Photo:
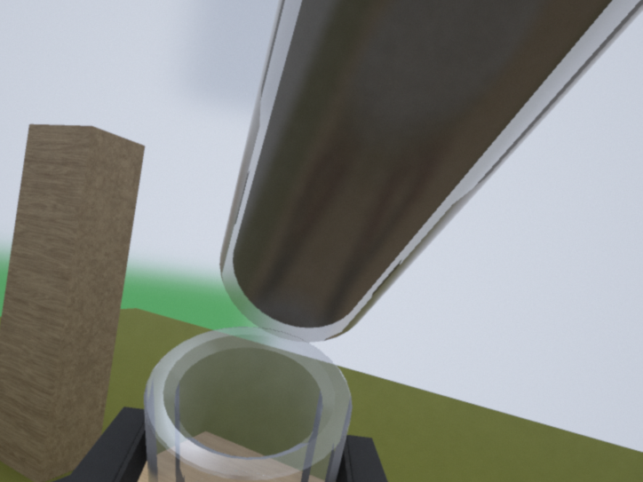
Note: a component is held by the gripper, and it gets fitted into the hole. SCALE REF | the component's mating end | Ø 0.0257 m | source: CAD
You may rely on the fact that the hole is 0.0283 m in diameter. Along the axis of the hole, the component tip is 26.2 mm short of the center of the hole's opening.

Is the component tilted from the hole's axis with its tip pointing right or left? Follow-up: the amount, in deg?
left, 10°
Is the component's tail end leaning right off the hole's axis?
yes
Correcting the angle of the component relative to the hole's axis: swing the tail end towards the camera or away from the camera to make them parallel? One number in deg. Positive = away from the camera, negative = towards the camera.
28
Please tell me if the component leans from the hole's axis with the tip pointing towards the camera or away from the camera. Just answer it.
away
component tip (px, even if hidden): (297, 270)
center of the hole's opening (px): (250, 386)
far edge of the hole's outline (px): (257, 341)
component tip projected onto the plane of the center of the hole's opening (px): (281, 390)
